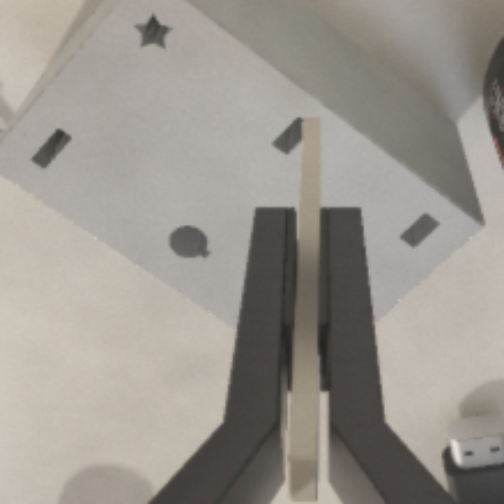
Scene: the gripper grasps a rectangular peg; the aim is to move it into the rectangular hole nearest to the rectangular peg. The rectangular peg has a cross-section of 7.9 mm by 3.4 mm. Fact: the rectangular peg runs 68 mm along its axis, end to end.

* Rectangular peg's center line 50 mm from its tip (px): [306, 353]
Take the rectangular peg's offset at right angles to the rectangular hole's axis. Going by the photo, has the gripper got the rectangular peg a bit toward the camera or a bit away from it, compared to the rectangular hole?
A bit toward the camera, 5.3 mm.
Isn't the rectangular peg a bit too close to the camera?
Yes
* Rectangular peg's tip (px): [312, 133]
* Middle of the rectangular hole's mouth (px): [292, 136]
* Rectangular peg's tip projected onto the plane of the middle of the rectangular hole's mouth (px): [312, 114]
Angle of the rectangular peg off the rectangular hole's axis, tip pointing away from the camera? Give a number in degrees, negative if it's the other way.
-3
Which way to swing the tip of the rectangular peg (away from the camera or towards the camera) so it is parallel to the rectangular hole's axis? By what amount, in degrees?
Away, 3 degrees
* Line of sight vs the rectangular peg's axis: 36 degrees
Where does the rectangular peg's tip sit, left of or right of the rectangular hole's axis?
Right
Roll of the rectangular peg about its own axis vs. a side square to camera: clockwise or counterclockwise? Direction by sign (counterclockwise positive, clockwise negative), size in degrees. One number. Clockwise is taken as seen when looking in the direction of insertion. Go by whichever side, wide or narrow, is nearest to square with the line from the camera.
2
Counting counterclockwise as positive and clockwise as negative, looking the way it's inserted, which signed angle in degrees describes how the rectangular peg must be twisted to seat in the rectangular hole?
-41°
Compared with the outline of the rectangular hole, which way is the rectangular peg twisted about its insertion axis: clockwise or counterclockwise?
It's twisted counterclockwise.
